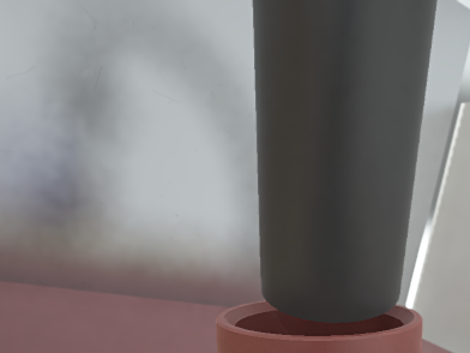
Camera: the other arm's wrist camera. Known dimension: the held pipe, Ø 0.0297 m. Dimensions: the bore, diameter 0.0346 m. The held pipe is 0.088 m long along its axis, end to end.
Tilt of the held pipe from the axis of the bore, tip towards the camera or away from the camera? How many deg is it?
Away, 19°

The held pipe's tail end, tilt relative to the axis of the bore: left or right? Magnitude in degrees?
Right, 2°

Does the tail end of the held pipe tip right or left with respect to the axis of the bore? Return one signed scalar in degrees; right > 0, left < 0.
2

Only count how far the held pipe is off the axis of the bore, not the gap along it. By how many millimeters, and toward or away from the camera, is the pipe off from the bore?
4 mm away from the camera.

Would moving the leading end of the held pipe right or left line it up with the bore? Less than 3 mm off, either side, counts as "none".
none

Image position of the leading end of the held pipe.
(330, 286)

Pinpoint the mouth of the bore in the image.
(319, 313)

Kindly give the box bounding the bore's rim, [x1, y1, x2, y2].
[234, 299, 404, 332]

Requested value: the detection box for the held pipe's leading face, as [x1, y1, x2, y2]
[260, 259, 399, 322]

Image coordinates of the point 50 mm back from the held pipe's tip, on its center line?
(343, 15)

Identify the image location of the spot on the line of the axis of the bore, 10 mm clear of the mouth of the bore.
(319, 264)

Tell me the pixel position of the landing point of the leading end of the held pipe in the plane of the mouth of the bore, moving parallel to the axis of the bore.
(330, 309)

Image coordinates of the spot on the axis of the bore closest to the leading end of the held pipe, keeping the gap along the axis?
(319, 289)
